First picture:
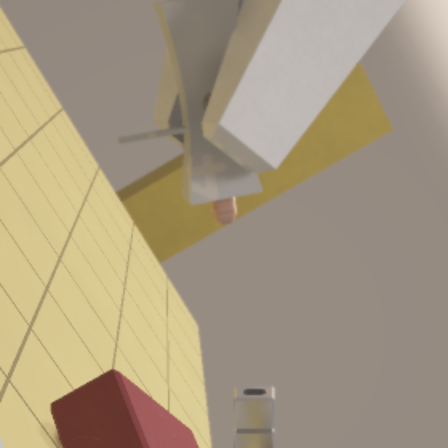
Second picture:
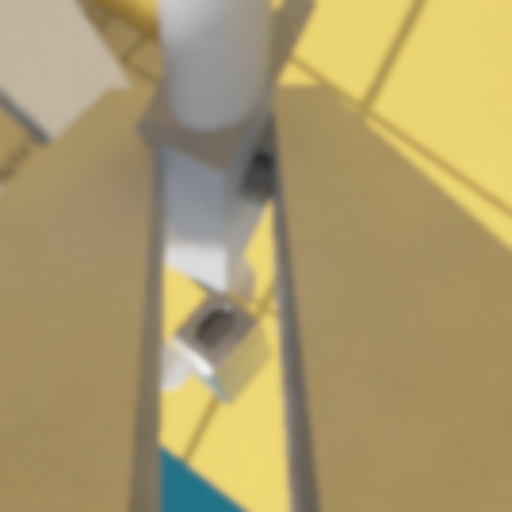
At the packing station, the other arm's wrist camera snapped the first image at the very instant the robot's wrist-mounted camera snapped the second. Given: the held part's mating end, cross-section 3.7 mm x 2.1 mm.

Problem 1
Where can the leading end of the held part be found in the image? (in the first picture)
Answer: [226, 223]

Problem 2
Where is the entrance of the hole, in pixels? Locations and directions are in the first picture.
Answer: [254, 391]

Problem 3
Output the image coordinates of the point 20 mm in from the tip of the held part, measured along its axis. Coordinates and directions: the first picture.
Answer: [208, 91]

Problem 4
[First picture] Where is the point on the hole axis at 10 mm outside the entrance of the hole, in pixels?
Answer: [253, 336]

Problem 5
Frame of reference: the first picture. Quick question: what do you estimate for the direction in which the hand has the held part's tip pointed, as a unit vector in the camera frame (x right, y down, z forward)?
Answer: [0.12, 0.92, 0.38]

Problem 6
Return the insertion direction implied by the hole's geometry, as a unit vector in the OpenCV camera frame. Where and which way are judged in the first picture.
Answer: [0.01, 0.93, 0.38]

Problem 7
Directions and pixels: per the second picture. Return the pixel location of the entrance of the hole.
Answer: [215, 327]

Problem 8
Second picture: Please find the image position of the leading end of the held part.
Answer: [220, 225]

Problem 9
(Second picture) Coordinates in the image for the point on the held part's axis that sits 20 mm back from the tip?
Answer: [219, 141]

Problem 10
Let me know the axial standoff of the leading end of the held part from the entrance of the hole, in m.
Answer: 0.029

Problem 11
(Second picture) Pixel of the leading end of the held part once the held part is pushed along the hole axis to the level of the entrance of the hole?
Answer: [245, 289]

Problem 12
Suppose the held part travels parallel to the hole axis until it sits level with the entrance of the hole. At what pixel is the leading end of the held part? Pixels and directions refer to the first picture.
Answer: [228, 392]

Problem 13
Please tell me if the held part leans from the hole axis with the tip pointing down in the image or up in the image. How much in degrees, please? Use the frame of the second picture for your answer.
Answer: 5° down

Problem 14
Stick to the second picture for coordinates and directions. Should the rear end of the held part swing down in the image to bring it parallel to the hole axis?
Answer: Yes

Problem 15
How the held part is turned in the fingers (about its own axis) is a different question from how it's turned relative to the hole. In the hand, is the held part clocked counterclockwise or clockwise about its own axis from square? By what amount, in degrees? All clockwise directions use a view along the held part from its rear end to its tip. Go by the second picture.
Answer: 27° clockwise

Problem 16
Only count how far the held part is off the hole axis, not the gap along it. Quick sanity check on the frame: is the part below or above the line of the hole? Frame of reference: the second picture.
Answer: Above

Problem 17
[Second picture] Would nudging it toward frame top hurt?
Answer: Yes

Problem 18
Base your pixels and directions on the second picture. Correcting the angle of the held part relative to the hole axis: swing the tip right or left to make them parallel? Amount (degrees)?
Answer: 4° right

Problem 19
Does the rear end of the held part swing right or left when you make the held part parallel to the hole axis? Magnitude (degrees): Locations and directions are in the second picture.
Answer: 4° left
